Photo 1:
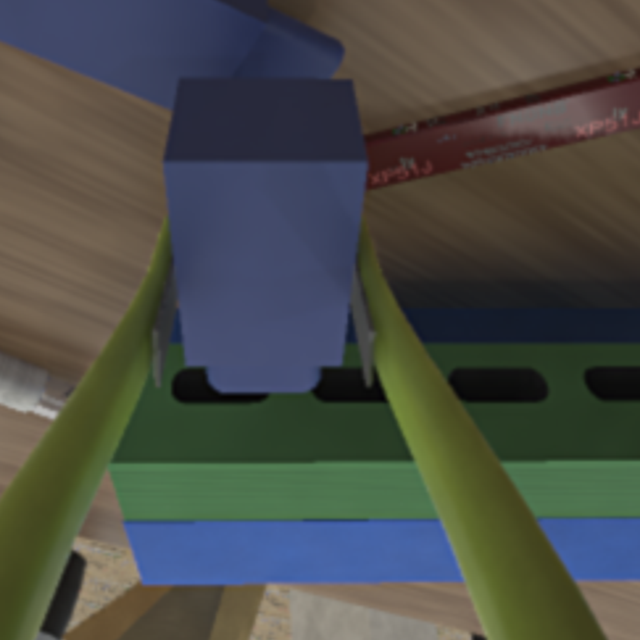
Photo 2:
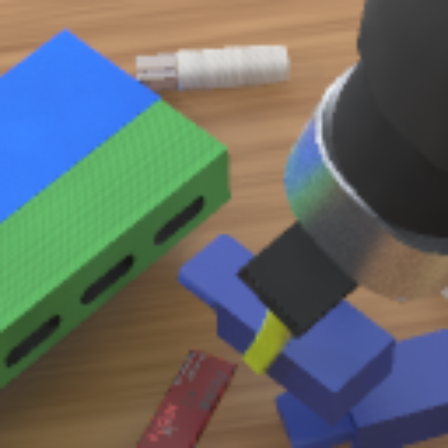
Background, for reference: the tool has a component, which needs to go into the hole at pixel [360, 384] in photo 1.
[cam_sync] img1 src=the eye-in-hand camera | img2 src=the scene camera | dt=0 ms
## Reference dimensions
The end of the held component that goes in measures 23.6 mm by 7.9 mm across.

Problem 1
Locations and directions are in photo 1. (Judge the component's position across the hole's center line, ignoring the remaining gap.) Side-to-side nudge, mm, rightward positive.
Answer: 21.6 mm

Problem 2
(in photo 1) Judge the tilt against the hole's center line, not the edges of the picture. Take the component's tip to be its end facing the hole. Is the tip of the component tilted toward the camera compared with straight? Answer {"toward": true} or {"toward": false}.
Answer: {"toward": true}

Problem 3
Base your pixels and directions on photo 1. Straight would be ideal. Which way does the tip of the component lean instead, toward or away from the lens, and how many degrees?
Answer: Toward the lens, 2°

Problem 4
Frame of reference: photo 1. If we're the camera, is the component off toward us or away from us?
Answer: toward us

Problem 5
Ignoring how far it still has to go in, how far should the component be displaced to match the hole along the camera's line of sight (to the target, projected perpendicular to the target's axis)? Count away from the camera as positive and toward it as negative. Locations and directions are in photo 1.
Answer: +11.7 mm
